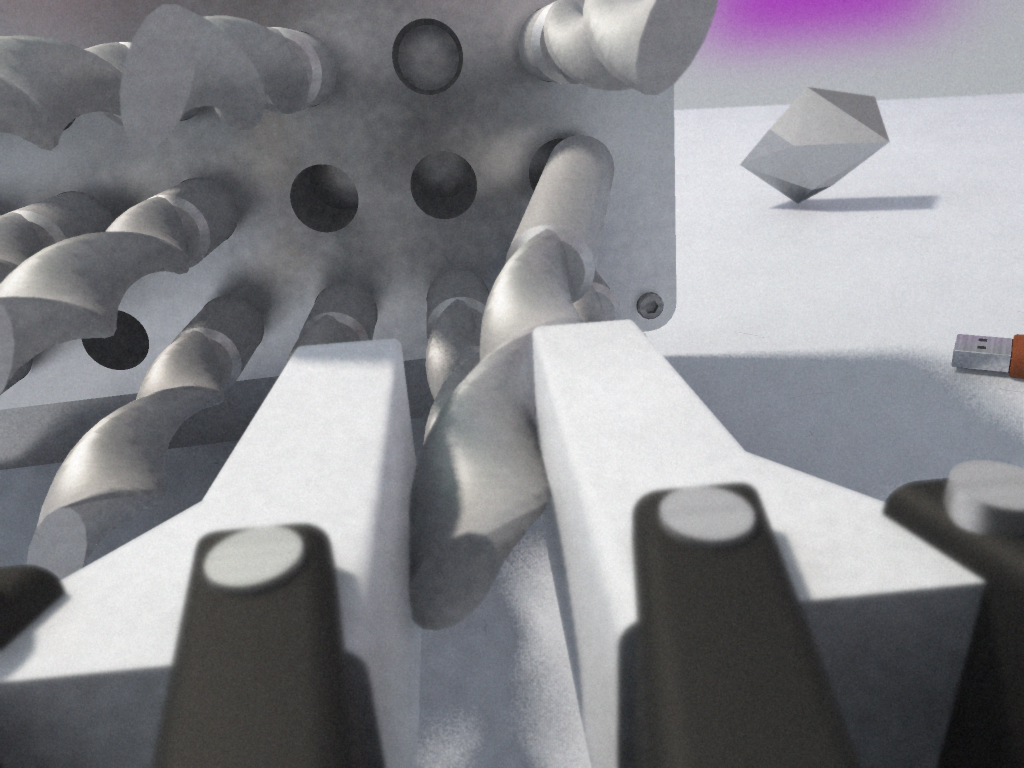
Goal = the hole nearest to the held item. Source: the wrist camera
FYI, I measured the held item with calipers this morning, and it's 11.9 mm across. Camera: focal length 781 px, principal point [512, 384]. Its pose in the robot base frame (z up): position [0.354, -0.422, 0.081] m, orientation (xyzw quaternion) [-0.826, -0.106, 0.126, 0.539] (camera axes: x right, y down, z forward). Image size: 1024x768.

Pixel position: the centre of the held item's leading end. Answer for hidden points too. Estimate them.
[581, 166]

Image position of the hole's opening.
[561, 172]

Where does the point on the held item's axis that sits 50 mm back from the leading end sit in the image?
[543, 289]

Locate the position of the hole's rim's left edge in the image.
[528, 173]

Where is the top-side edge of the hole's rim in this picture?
[562, 138]

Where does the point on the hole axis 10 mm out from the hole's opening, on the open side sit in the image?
[570, 180]

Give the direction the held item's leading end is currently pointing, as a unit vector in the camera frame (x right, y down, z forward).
[0.17, -0.54, 0.83]

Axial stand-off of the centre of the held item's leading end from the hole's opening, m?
Unclear when looking along the axis: roughly 0.000 to 0.008 m. A look from the side would help.

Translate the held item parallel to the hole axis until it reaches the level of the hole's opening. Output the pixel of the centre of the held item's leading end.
[577, 164]

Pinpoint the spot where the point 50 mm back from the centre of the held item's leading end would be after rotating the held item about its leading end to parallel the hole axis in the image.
[654, 218]

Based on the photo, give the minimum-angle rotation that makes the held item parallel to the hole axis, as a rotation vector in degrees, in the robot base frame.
[-8, -4, 16]

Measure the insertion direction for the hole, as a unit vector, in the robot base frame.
[-0.40, 0.92, 0.00]

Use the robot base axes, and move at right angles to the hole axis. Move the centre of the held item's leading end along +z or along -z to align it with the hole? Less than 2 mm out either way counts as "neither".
neither

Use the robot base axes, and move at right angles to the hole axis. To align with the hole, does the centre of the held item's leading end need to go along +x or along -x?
-x

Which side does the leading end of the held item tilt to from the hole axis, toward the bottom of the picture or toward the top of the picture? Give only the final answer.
Up

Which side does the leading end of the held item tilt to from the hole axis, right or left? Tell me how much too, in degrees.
Right, 15°

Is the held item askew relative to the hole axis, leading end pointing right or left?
Right

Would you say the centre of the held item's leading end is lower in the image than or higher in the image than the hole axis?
Higher

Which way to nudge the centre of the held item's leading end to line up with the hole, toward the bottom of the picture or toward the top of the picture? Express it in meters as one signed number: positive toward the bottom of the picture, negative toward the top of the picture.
0.001

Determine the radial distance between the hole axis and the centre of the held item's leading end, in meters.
0.003 m
